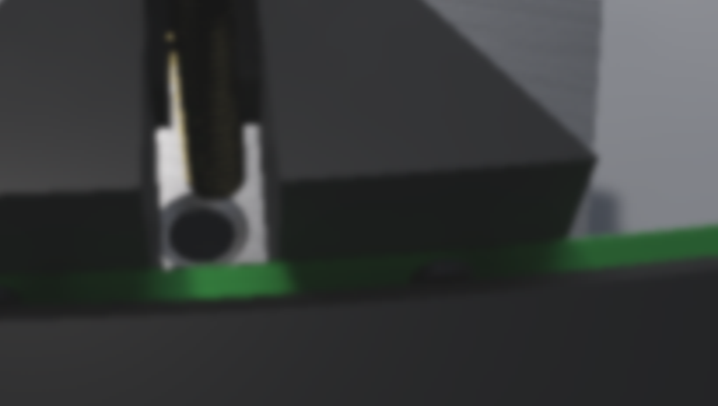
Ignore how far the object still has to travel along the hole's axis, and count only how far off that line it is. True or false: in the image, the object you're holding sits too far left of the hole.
False
